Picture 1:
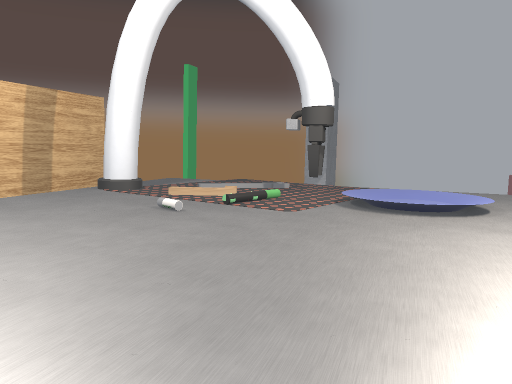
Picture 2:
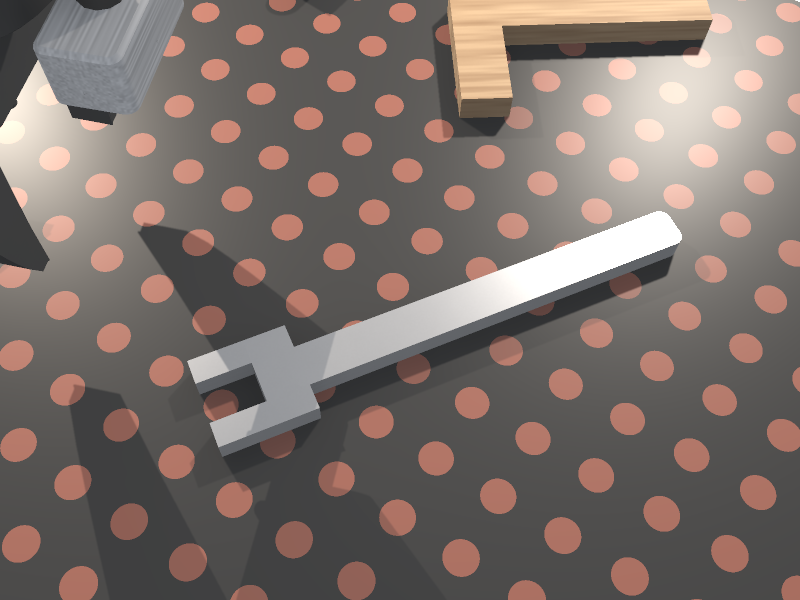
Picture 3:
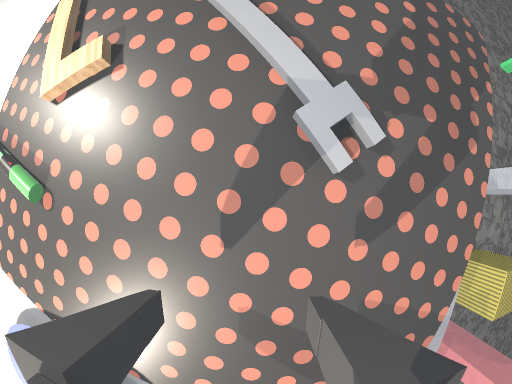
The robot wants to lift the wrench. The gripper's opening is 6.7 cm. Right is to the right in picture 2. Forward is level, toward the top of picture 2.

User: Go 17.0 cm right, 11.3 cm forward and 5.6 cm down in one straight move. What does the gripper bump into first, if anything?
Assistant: The table
